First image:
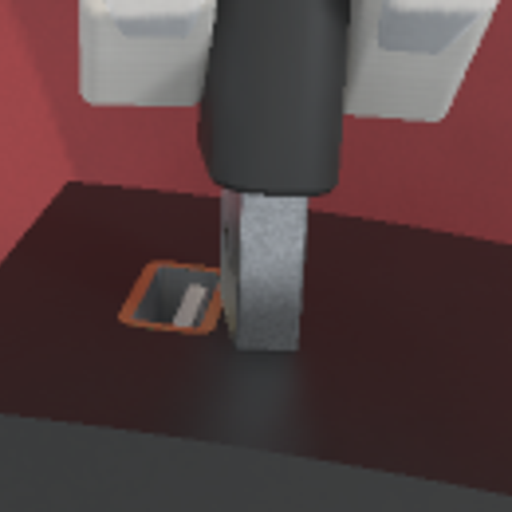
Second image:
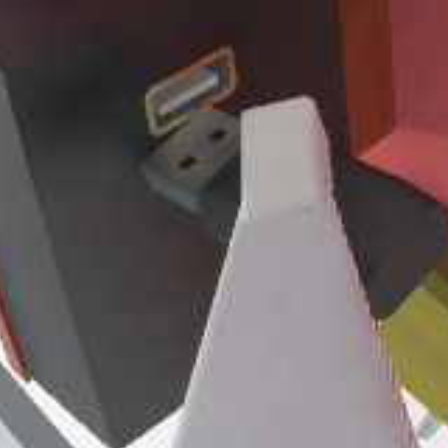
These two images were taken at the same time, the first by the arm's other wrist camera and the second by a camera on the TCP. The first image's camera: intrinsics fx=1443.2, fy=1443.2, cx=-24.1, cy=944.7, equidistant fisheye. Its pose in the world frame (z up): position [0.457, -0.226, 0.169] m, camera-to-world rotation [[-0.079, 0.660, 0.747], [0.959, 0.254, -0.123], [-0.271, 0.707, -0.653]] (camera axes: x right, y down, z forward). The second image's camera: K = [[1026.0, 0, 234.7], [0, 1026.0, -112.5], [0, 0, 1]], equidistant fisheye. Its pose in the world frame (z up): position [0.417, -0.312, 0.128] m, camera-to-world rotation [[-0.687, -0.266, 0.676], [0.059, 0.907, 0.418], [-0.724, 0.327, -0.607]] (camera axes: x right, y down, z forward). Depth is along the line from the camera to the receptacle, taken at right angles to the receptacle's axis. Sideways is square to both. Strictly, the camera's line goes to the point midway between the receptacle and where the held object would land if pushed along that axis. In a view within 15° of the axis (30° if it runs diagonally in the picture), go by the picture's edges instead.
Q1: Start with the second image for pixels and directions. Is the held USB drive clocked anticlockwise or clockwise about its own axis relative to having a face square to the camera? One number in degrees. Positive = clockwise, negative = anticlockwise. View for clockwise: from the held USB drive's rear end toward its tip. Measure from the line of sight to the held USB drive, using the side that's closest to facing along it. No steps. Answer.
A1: 28

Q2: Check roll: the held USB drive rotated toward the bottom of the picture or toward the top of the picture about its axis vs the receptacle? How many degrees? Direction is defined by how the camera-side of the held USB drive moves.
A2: 13° down

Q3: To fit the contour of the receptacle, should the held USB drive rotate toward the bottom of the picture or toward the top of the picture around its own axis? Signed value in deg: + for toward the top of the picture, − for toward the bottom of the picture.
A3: 13

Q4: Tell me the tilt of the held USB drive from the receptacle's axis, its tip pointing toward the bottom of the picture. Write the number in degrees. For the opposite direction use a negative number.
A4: 1

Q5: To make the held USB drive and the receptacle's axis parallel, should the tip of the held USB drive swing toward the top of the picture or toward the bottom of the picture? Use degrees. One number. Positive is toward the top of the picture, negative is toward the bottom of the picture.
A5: 1

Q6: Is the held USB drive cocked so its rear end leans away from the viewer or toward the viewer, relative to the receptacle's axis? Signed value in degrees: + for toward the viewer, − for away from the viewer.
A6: 1
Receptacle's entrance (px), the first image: (178, 295)
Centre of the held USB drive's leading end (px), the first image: (256, 321)
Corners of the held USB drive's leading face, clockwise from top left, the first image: (218, 291), (276, 293), (297, 354), (233, 351)
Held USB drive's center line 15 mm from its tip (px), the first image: (267, 127)
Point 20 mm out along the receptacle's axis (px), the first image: (193, 44)
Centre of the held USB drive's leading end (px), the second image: (179, 146)
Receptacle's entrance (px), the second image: (192, 90)
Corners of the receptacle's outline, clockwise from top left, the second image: (150, 95), (226, 52), (231, 86), (156, 130)
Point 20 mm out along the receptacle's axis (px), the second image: (309, 147)
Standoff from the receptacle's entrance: 0.3 mm
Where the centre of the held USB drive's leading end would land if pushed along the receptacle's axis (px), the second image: (177, 145)
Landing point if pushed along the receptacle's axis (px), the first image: (256, 324)
